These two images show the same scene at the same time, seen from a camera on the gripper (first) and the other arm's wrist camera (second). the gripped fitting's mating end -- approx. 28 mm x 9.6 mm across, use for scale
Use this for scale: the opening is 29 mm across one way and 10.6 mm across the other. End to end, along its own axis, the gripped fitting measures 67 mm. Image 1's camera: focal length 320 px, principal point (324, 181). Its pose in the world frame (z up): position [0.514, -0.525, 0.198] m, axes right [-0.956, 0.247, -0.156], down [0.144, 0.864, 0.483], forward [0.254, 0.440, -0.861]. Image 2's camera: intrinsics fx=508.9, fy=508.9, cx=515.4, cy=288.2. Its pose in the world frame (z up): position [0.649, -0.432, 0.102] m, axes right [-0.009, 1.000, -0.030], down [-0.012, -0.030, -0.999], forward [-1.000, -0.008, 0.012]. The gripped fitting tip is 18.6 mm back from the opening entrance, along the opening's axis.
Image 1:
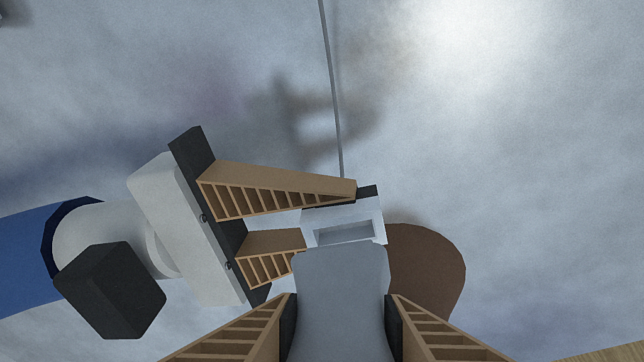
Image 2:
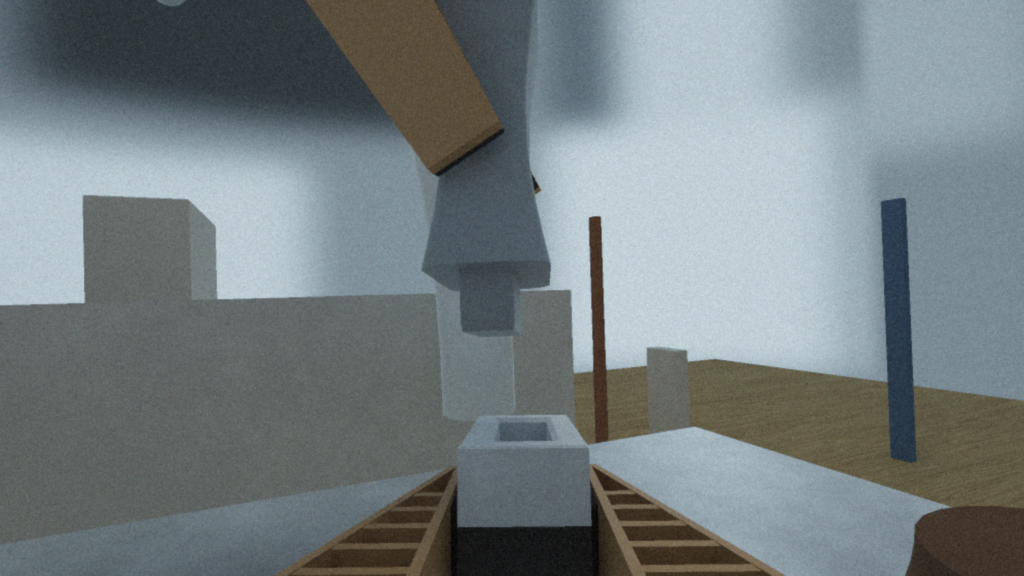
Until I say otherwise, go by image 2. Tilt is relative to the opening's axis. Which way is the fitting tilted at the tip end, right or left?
Right
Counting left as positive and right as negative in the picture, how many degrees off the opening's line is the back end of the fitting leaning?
2°
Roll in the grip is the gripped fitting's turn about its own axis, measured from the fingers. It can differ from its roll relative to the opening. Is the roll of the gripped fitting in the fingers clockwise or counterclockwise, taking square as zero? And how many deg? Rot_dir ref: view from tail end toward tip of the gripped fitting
Counterclockwise, 10°
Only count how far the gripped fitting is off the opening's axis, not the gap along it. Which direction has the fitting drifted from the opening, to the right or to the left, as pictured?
It has drifted to the left.
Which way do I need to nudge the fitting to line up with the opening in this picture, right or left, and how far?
Right, 5.3 mm
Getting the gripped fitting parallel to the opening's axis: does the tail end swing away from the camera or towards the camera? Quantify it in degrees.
Towards, 1°
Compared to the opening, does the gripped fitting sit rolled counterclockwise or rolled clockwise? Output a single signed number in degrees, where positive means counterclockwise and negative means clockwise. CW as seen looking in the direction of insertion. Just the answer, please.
-3
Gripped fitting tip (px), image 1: (340, 252)
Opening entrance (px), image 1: (343, 234)
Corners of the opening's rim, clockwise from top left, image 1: (312, 231), (371, 220), (375, 238), (317, 247)
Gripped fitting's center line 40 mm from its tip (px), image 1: (341, 334)
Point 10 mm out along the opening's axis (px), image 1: (344, 248)
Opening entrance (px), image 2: (523, 427)
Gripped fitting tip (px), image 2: (495, 333)
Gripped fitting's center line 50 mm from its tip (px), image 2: (487, 101)
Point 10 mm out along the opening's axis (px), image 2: (522, 376)
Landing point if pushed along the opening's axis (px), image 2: (496, 428)
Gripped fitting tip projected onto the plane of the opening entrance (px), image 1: (340, 225)
